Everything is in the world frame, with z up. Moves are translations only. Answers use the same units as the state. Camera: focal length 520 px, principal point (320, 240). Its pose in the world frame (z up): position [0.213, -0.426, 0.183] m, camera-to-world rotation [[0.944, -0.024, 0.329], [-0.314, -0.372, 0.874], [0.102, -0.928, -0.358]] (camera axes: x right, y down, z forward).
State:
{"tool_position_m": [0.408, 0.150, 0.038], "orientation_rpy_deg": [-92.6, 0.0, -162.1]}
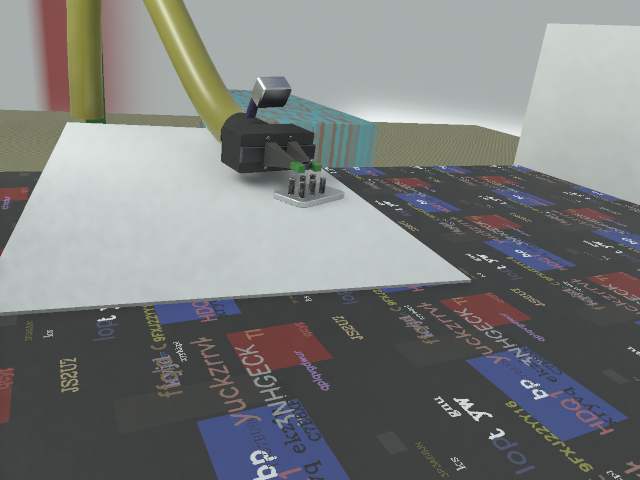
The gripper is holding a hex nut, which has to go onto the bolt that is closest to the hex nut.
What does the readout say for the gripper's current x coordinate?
0.408
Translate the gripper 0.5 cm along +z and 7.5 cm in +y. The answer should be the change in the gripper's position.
[0.000, 0.075, 0.005]
